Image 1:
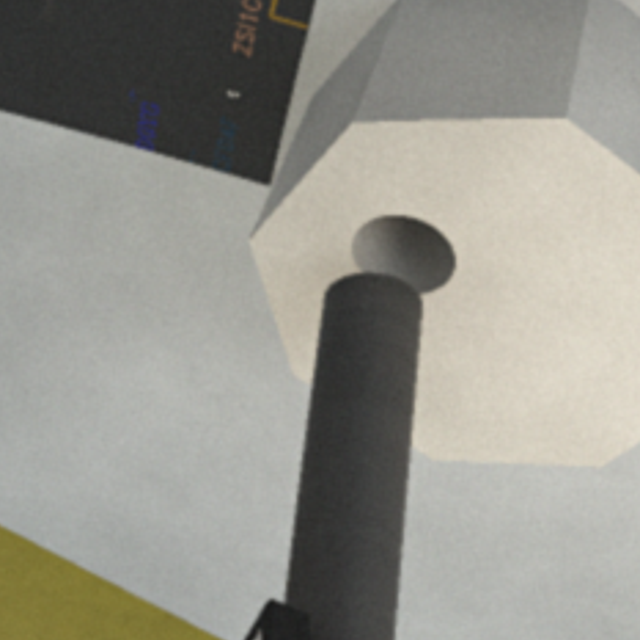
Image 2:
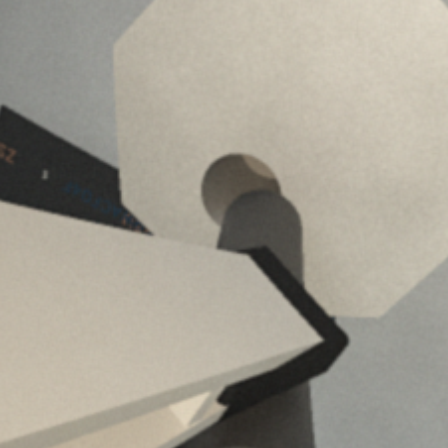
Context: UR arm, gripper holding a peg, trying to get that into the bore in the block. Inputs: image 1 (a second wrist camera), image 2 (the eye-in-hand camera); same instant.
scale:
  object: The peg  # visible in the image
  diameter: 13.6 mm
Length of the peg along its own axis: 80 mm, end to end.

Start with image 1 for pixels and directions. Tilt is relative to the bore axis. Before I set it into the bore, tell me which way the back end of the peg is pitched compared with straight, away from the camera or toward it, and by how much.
Away from the camera by 7°
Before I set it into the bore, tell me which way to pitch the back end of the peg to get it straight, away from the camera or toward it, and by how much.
Toward the camera by 7°
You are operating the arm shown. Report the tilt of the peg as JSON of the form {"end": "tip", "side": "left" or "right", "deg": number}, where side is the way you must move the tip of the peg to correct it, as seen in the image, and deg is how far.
{"end": "tip", "side": "right", "deg": 9}
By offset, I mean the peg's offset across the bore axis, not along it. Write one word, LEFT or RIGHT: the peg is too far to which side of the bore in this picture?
LEFT
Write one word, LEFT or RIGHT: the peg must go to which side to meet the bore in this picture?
RIGHT
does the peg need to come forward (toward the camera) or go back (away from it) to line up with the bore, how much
forward, 6 mm
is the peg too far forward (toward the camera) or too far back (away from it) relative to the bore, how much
too far back, 6 mm
